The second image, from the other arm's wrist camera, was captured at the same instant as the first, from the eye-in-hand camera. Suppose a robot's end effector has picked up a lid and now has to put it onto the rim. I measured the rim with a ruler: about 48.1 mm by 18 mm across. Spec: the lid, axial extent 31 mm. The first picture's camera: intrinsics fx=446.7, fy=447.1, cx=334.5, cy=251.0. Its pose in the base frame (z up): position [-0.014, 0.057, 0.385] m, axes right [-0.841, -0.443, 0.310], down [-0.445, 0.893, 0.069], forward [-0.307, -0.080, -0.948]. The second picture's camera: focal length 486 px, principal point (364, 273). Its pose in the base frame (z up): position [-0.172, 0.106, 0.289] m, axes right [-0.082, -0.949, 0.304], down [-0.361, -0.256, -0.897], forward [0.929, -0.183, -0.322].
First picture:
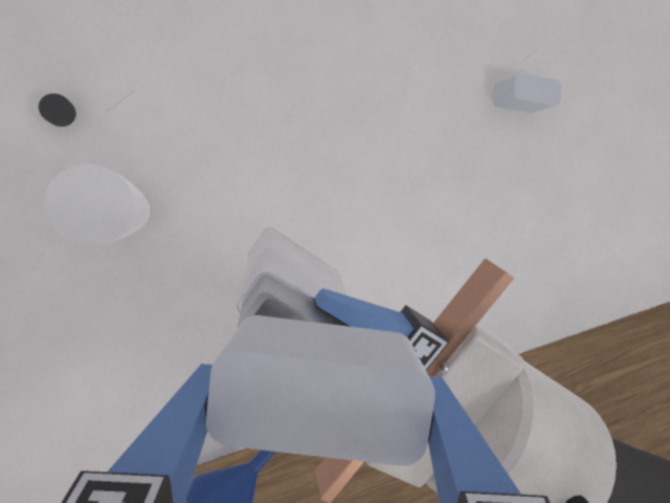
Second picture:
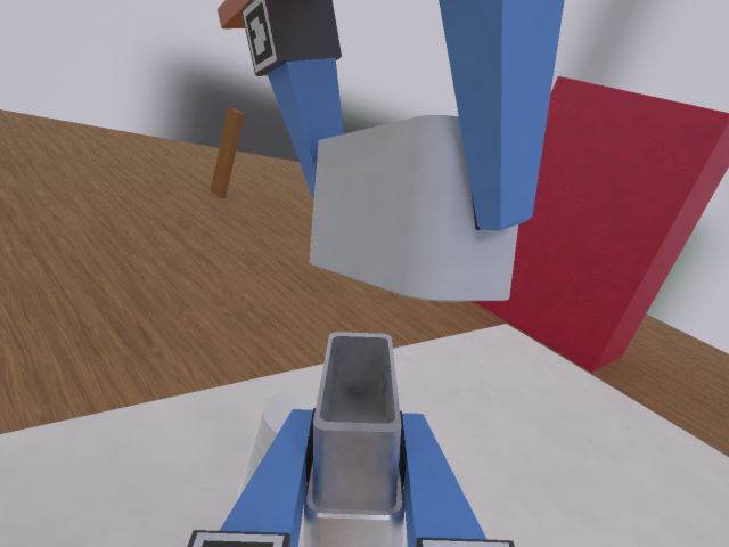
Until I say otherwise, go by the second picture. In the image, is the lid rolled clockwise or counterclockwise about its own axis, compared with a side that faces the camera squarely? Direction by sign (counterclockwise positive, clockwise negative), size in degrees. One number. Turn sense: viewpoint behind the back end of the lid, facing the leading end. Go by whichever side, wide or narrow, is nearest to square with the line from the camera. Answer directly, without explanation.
33
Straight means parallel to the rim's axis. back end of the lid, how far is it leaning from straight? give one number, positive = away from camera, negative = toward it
+10°
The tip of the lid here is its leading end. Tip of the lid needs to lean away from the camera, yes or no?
Yes
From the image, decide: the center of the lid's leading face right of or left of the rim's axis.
right
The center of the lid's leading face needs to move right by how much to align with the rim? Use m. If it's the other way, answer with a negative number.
-0.008
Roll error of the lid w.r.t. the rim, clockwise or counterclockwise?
counterclockwise
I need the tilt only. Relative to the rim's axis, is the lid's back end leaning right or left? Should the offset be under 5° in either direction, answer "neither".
neither
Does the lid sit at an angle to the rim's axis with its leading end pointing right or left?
left
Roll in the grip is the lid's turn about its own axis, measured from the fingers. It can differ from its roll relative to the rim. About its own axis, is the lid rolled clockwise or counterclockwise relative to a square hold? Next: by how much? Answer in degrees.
clockwise, 4°
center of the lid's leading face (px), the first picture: (322, 361)
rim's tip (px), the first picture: (304, 342)
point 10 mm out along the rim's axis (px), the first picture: (305, 355)
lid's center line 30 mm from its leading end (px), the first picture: (320, 406)
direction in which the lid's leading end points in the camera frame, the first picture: [-0.01, -0.13, 0.99]
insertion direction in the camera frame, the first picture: [-0.12, -0.27, 0.96]
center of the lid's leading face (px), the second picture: (395, 278)
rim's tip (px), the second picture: (359, 372)
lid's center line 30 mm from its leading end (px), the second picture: (407, 145)
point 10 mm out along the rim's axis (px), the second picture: (360, 335)
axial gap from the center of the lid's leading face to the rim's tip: 0.025 m
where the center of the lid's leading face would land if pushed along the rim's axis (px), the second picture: (389, 374)
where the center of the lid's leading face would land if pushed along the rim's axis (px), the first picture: (316, 327)
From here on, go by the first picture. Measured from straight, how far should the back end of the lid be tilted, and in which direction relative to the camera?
9°, away from the camera
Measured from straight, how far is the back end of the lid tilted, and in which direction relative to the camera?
9°, toward the camera
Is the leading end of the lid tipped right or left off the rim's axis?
right
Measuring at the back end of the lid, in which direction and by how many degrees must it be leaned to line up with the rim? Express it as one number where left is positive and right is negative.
-5°
